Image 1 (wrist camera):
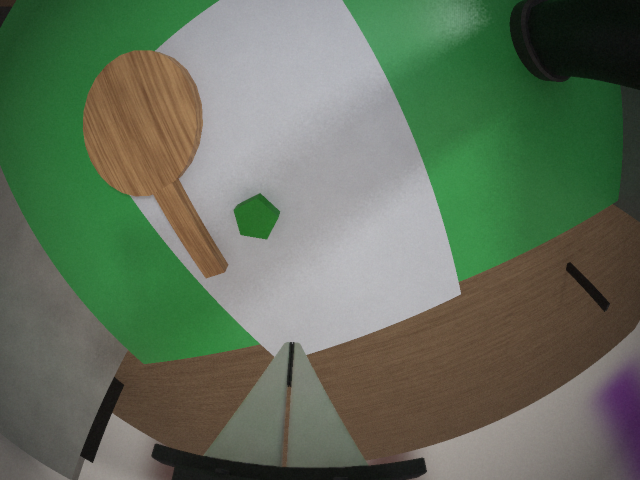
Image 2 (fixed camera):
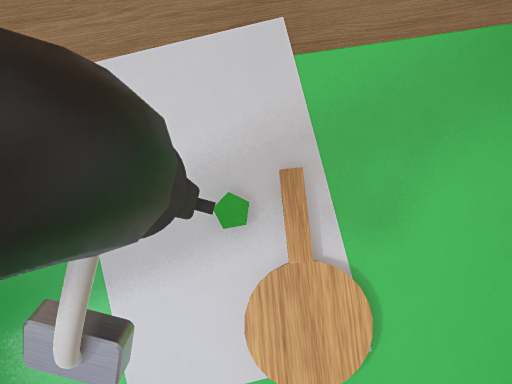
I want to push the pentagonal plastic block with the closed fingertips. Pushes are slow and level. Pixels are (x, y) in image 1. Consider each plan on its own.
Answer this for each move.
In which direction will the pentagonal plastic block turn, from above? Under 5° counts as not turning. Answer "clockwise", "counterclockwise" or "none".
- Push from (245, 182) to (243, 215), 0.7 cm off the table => counterclockwise
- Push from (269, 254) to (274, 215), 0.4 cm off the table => counterclockwise
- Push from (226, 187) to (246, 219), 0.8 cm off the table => counterclockwise
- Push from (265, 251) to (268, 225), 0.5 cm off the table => counterclockwise
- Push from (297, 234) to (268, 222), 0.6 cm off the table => none
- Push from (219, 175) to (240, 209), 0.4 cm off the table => counterclockwise
